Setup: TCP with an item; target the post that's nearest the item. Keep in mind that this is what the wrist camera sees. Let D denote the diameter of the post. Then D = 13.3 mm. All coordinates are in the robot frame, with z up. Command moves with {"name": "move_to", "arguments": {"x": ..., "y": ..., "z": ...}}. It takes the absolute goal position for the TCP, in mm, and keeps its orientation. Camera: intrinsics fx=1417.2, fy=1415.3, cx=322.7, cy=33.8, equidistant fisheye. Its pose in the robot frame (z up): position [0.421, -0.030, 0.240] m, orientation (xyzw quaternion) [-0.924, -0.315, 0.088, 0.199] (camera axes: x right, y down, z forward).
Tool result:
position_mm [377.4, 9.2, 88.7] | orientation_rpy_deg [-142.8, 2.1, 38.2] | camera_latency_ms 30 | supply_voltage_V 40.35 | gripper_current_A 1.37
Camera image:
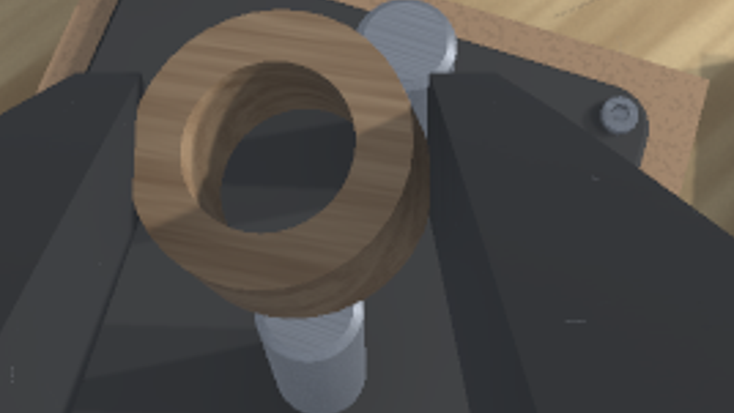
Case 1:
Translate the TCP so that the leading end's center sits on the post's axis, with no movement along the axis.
{"name": "move_to", "arguments": {"x": 384.8, "y": 0.4, "z": 88.7}}
